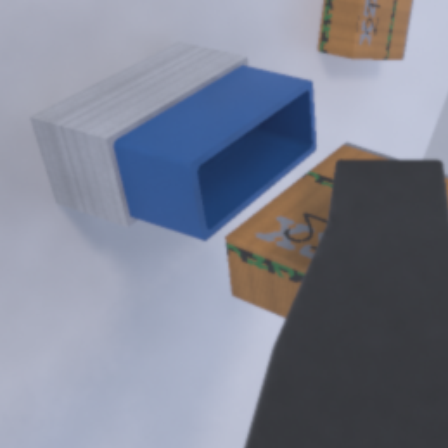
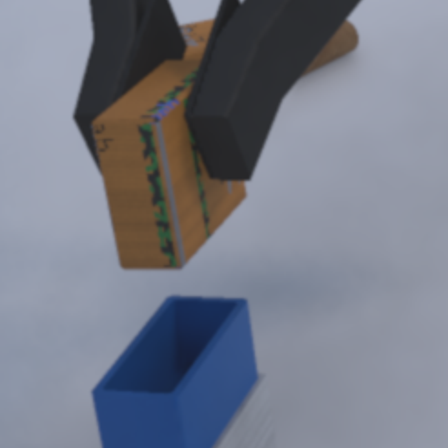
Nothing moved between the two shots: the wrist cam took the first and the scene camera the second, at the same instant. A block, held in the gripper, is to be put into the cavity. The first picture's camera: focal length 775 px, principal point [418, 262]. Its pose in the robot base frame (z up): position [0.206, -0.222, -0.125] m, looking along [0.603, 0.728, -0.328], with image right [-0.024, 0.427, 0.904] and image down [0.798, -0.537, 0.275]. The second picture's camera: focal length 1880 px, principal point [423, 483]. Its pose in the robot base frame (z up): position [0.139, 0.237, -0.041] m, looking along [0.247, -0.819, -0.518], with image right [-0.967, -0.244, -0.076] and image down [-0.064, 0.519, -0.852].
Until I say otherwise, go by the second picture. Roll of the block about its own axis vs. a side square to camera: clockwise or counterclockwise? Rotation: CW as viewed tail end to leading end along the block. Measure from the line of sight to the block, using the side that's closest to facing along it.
clockwise
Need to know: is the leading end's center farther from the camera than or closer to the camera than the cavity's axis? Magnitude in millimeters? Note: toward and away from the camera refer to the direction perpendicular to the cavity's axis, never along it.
15.2 mm farther
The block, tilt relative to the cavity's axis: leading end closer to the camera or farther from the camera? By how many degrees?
3° closer
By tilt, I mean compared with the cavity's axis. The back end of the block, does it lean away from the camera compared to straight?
Yes
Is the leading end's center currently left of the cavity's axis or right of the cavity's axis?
right
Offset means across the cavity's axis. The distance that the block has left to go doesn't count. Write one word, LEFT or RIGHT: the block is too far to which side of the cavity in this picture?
RIGHT
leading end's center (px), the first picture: [290, 213]
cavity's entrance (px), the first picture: [261, 155]
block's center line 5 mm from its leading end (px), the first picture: [311, 220]
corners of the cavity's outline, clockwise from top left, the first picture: [196, 167], [309, 88], [313, 146], [207, 232]
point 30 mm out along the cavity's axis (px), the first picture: [379, 188]
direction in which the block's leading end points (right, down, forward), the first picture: [-0.89, -0.33, 0.33]
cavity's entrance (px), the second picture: [172, 344]
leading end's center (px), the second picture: [186, 233]
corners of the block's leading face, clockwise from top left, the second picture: [190, 200], [244, 199], [181, 269], [124, 269]
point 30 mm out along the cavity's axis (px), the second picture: [151, 214]
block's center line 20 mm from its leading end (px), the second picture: [170, 144]
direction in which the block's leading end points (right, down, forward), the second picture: [0.11, 0.87, 0.48]
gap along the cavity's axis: 18.4 mm
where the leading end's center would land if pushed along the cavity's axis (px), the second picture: [198, 309]
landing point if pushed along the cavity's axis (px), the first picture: [216, 191]
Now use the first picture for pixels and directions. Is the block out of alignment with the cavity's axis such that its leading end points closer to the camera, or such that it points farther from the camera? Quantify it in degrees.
0°
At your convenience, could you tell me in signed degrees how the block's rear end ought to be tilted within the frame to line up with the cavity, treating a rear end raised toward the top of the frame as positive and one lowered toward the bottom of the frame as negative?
+3°
